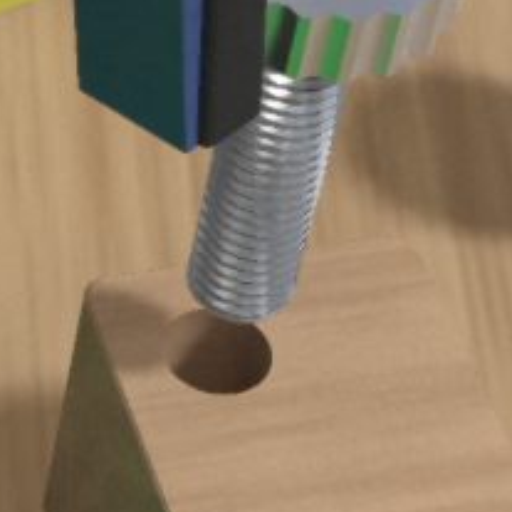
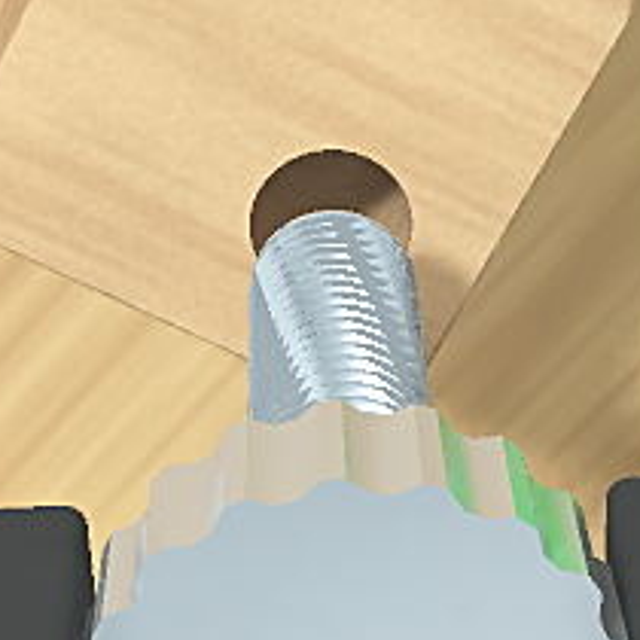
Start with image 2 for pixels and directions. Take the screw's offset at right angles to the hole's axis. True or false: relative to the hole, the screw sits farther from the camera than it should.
False
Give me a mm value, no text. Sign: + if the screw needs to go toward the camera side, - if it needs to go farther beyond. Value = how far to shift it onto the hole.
-1
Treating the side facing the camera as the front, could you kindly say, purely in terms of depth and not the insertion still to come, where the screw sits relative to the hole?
In front of it
